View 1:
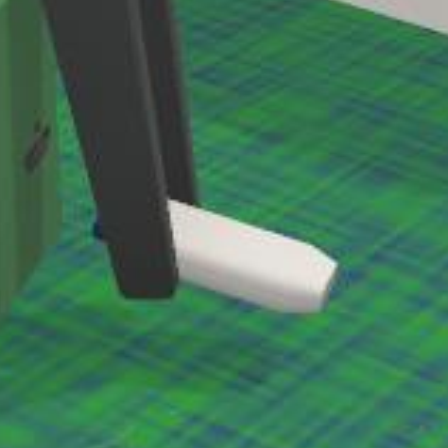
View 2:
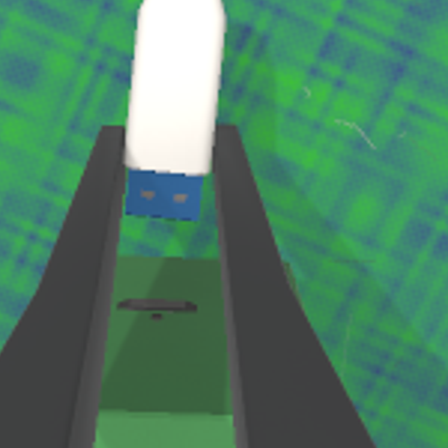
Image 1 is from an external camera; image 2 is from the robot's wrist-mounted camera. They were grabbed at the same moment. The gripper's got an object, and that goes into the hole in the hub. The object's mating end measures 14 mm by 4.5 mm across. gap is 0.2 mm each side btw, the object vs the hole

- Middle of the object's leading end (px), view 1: [104, 216]
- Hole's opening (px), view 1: [37, 151]
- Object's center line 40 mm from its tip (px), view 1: [305, 281]
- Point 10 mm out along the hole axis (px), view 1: [89, 158]
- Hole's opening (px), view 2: [157, 304]
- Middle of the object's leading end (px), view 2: [161, 216]
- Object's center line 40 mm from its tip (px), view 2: [183, 6]
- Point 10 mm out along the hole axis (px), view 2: [159, 252]
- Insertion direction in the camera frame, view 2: [-0.04, 0.98, 0.21]
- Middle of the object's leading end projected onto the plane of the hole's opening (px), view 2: [159, 277]
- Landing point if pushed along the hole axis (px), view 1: [41, 207]

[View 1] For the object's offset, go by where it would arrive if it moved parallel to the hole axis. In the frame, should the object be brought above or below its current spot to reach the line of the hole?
Above

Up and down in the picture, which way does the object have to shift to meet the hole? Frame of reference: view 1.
Up

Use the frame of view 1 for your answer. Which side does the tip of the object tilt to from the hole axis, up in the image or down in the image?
Up

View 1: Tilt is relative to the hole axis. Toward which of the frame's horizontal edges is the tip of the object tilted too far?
Toward the top edge

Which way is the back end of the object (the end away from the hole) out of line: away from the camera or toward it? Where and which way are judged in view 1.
Away from the camera

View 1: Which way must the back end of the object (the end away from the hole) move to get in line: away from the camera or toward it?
Toward it

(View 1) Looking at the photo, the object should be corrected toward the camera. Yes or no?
Yes

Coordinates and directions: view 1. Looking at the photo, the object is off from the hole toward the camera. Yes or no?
No
